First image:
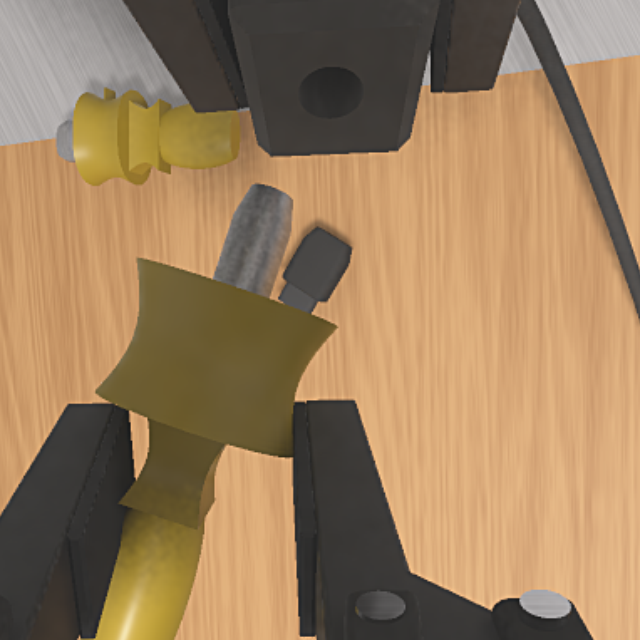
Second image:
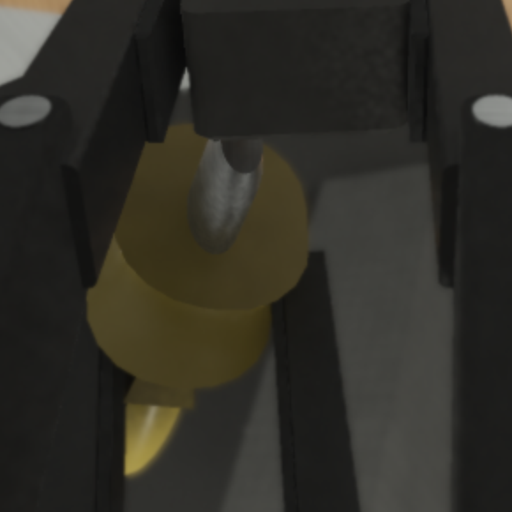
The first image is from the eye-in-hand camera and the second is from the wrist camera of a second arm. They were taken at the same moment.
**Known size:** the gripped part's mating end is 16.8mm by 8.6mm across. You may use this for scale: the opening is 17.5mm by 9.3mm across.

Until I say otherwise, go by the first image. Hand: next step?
Tilt the gripped part's rear end 20° right and 8° closer to the camera, pivoting on its tip. Twist it 4° counterclockwise, as seen from its rear end. Shift the gripped part 8.5 mm right. Then guide it straight in.

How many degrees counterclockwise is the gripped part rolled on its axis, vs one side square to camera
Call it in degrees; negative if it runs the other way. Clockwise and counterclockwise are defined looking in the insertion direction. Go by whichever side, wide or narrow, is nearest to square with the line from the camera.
+5
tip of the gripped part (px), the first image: [272, 194]
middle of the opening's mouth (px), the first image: [330, 94]
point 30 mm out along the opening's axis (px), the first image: [334, 303]
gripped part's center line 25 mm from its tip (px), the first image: [217, 361]
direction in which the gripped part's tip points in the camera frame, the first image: [0.32, -0.94, -0.11]
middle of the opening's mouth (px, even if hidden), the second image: [298, 53]
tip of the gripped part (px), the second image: [242, 141]
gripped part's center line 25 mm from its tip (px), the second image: [197, 251]
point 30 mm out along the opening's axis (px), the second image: [304, 219]
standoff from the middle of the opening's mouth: 14.2 mm
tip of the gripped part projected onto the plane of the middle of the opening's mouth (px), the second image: [235, 58]
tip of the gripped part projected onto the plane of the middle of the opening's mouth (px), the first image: [270, 95]
